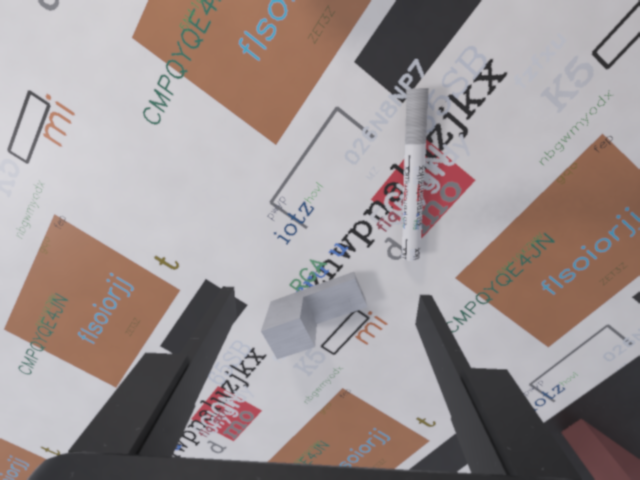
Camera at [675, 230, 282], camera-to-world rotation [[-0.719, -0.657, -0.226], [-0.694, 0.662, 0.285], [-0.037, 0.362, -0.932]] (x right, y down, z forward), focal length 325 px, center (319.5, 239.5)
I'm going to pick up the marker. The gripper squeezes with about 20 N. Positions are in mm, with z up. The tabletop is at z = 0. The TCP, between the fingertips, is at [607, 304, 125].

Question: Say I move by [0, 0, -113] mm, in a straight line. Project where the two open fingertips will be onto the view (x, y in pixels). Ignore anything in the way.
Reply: [271, 233] and [386, 237]

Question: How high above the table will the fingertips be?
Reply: 11 mm

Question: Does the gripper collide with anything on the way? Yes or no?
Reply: No
